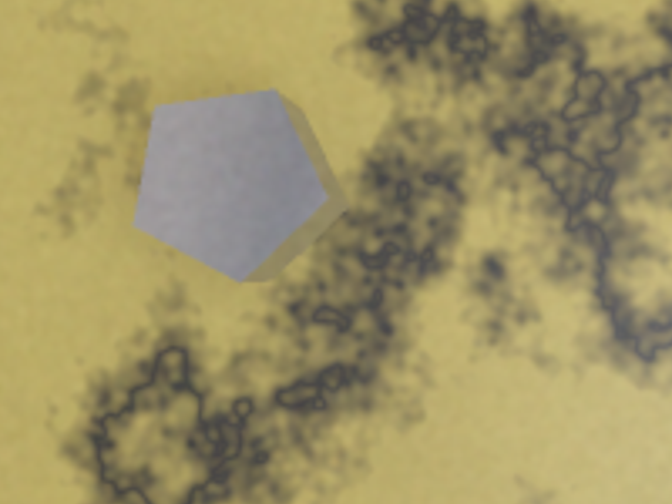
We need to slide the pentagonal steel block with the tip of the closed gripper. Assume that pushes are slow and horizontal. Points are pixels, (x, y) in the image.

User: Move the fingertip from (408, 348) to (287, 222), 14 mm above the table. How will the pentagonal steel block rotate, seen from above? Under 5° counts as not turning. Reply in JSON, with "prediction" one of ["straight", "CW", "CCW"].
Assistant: {"prediction": "straight"}
